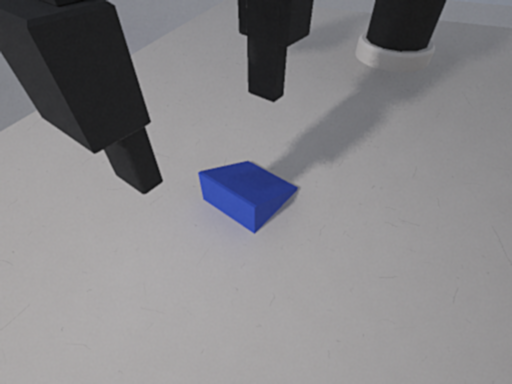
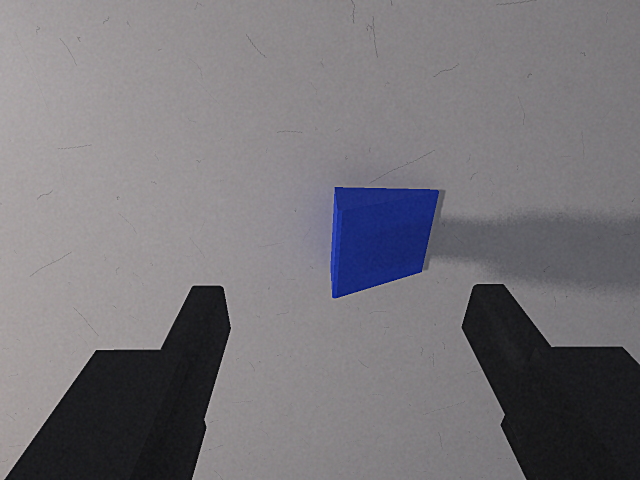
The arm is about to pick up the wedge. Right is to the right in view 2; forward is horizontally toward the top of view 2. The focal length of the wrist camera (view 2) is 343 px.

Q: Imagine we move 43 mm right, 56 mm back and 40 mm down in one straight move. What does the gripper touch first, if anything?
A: Nothing

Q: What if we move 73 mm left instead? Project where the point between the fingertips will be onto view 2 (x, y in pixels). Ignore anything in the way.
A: [130, 306]

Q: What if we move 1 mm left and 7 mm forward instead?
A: [345, 289]
